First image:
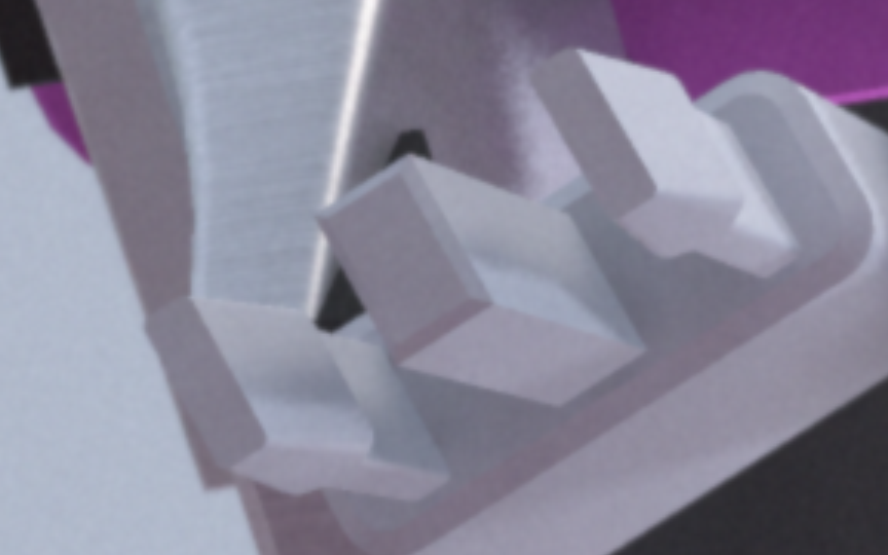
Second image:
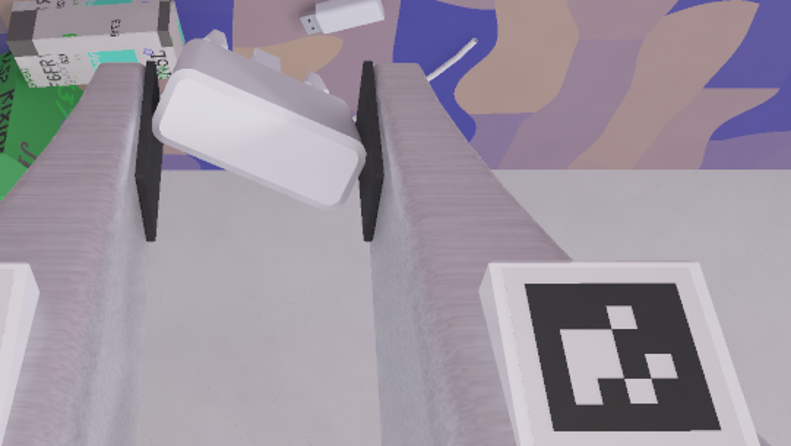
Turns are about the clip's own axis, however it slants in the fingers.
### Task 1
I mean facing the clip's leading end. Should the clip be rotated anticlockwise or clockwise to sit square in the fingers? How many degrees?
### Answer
23.9 degrees clockwise
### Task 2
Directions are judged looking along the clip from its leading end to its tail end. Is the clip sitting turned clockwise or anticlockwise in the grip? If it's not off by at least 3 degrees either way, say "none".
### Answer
Anticlockwise
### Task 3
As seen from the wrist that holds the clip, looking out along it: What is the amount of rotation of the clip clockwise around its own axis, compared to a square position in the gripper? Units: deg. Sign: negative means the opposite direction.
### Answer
+23.9
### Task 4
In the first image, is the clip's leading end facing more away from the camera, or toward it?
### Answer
Toward
